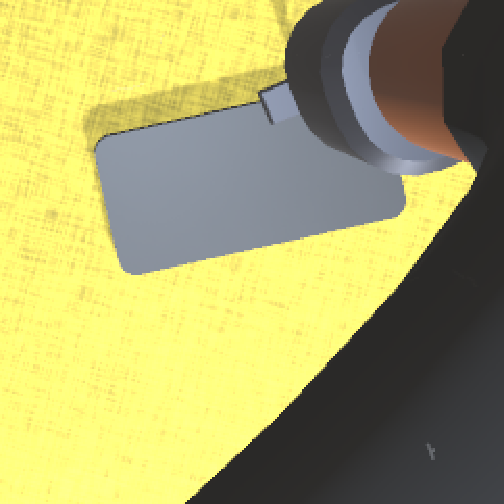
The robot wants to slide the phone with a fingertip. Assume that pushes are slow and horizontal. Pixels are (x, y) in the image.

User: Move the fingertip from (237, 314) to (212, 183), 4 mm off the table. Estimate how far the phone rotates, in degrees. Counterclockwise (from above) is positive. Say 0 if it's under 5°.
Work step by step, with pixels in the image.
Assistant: In the image, it goes mostly up.
The center of mass is at (248, 175).
The push's line passes left of the center of mass.
Pushing up, left of the center of mass, turns it clockwise.
Answer: -21
